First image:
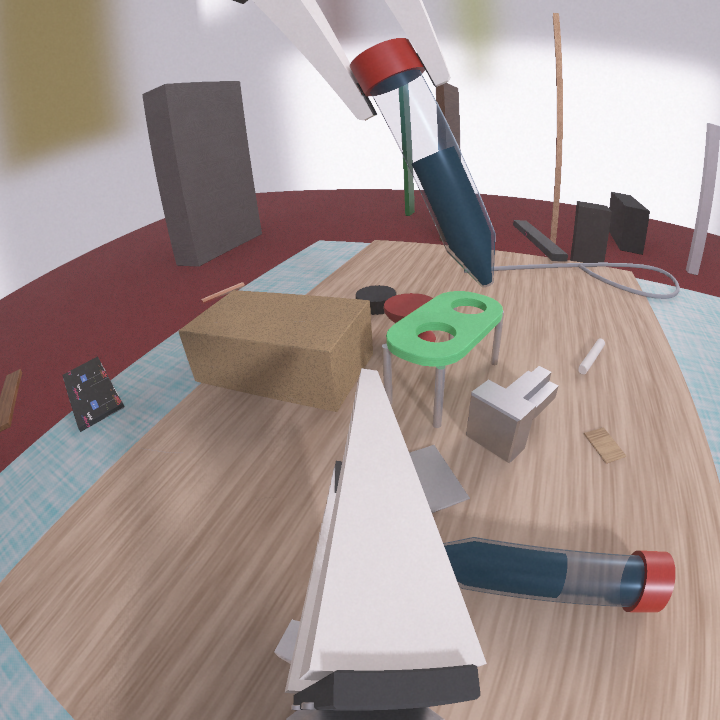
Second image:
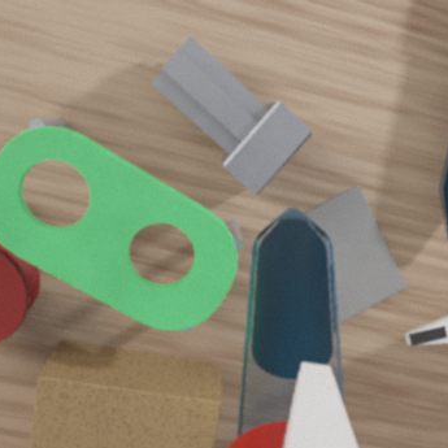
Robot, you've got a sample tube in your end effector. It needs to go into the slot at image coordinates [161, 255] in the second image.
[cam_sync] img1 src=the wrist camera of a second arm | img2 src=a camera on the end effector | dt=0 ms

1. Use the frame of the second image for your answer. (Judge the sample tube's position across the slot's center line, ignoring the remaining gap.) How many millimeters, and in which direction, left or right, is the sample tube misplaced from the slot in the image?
39.7 mm, right
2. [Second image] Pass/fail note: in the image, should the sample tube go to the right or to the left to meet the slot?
To the left
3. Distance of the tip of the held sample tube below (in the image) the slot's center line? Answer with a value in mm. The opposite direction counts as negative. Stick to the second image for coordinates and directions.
-19.7
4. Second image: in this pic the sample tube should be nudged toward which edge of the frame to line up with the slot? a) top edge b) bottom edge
b
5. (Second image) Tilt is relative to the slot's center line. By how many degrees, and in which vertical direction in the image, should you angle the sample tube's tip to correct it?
23° down
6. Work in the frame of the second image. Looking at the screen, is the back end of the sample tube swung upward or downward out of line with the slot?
downward
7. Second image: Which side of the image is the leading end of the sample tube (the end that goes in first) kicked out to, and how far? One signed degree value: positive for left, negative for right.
-6°
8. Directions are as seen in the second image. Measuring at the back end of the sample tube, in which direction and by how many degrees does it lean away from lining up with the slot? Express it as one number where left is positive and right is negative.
+6°
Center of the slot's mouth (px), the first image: (435, 331)
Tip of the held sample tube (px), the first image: (487, 284)
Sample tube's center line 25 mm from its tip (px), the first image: (465, 227)
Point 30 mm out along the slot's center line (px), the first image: (436, 280)
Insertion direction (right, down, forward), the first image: [0.08, 0.83, 0.55]
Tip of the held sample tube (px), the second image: (292, 215)
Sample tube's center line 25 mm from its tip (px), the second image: (292, 267)
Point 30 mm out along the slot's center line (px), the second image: (155, 275)
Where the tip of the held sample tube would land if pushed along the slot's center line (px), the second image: (277, 195)
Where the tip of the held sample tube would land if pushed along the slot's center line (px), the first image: (478, 375)
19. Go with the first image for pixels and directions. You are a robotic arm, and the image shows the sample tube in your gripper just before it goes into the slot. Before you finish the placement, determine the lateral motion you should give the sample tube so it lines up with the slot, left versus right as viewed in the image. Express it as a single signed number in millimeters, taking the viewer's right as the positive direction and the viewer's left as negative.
-23.1 mm
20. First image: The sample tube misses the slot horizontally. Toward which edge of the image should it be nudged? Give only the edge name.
left
